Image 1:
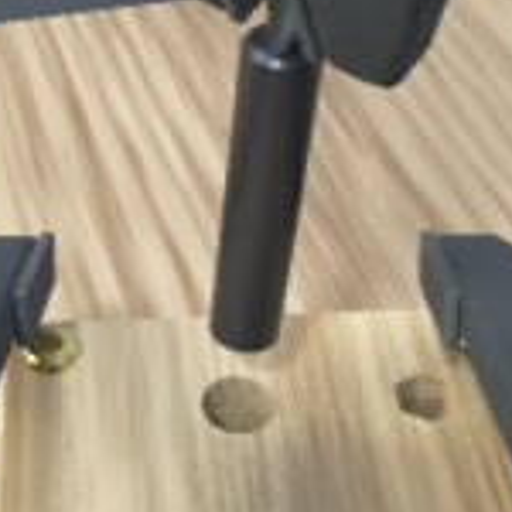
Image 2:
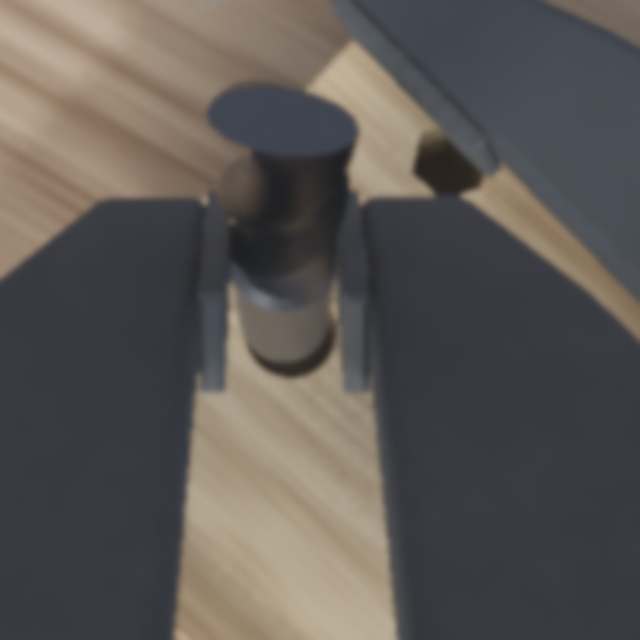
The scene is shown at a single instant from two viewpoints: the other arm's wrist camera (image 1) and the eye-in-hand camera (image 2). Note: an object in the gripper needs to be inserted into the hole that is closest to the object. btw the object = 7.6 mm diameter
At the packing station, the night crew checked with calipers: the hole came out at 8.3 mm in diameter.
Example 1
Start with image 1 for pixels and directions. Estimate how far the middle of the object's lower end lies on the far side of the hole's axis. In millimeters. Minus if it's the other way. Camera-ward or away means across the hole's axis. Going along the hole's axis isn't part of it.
0.8
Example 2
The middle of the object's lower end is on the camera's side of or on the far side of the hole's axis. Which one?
far side
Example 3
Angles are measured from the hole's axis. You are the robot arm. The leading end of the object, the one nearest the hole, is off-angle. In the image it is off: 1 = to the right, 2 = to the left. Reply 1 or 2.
2
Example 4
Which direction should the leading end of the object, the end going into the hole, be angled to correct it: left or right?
right
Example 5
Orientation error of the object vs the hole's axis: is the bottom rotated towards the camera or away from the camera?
towards
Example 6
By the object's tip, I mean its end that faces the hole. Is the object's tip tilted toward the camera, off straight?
Yes.
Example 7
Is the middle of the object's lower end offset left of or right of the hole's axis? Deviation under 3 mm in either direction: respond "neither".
neither
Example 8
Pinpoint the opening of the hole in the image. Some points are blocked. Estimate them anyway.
(238, 404)
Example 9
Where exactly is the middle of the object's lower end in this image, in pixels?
(243, 333)
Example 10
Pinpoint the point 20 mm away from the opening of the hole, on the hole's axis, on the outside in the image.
(250, 273)
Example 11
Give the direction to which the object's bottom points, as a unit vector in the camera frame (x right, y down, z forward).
[-0.07, 0.77, 0.63]
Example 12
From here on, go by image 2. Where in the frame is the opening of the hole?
(290, 332)
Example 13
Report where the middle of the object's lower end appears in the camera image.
(283, 318)
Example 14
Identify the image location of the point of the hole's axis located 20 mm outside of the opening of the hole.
(291, 317)
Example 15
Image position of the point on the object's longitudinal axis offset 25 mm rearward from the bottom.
(283, 276)
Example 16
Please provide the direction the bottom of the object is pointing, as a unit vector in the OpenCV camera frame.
[0.05, 0.18, 0.98]
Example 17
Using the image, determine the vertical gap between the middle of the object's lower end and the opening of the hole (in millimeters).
10.5
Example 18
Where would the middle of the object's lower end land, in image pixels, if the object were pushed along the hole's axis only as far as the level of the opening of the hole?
(283, 325)
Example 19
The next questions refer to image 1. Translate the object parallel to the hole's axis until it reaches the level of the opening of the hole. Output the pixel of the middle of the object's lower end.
(237, 398)
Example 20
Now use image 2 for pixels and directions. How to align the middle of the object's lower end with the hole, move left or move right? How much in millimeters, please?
0.6 mm right
